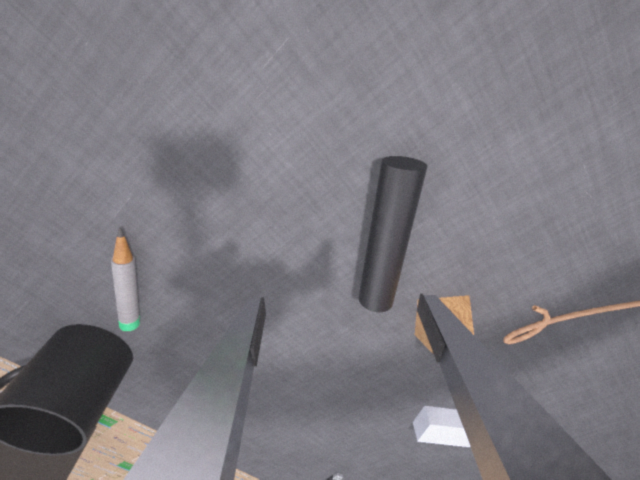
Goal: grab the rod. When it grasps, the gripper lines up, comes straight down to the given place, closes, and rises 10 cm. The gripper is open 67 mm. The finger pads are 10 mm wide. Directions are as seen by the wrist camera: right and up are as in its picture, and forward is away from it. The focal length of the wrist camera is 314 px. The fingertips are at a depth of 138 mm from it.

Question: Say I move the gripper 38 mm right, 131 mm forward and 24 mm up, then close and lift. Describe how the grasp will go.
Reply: It's held firmly, and lifts cleanly.

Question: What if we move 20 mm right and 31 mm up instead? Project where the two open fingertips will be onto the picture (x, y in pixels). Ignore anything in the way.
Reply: (311, 232) and (464, 230)

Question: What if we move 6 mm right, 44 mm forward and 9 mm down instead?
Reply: (288, 304) and (404, 302)
